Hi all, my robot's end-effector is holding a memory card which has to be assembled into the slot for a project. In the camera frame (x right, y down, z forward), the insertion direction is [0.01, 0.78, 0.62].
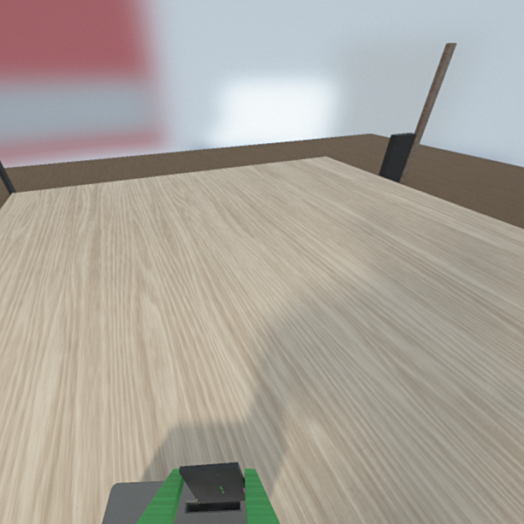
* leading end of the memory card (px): (224, 499)
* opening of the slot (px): (213, 505)
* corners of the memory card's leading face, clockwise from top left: (199, 498), (250, 495), (250, 500), (198, 503)
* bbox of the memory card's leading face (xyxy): [198, 495, 250, 503]
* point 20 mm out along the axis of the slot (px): (210, 492)
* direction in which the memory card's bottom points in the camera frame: [0.18, 0.82, 0.54]
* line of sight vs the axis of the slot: 13 degrees

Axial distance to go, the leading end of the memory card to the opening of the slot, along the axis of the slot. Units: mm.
Can't tell exactly when looking along the axis: about 0 to 17 mm. A side view would settle it.
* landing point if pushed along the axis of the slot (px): (224, 503)
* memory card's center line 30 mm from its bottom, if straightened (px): (221, 476)

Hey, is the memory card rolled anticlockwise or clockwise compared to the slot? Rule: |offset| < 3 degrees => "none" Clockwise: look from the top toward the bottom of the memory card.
none

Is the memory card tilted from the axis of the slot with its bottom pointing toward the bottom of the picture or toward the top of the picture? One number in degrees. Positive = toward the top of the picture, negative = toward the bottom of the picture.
-5

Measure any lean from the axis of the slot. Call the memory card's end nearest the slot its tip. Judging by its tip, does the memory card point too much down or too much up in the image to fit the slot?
down

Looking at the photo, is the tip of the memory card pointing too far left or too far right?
It's pointing too far right.

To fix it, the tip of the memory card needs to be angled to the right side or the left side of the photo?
It needs to be angled to the left side.

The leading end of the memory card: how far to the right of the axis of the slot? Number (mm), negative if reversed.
5.4

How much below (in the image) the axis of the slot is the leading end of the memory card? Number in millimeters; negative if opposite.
-1.0

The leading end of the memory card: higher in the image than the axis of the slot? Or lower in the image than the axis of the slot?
higher
